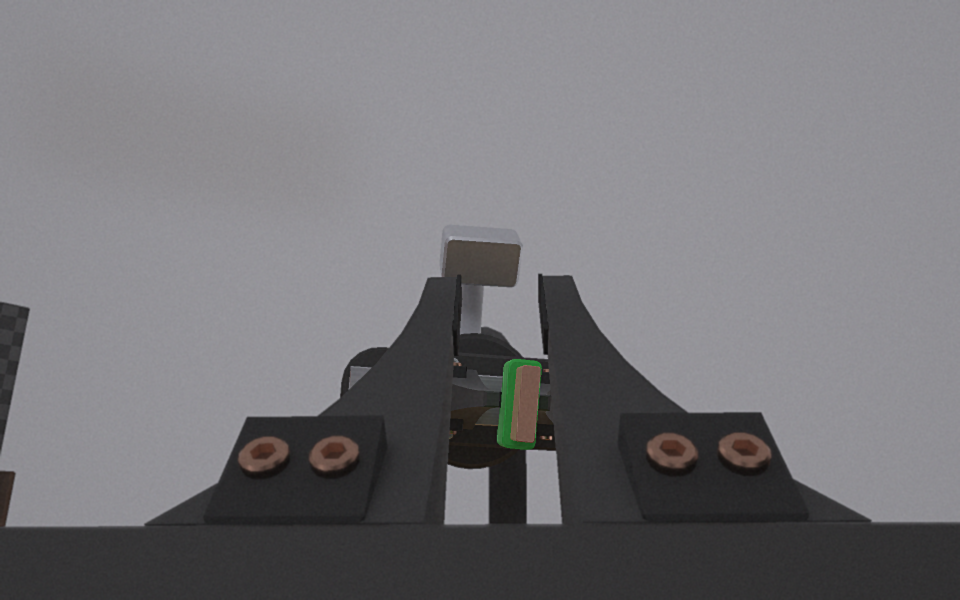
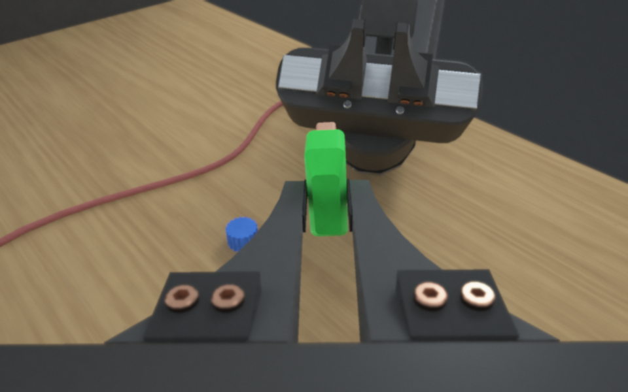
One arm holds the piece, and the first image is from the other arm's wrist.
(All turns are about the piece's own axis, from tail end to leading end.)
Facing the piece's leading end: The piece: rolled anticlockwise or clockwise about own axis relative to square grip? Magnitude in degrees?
clockwise, 2.2°
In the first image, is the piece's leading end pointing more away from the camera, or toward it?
toward
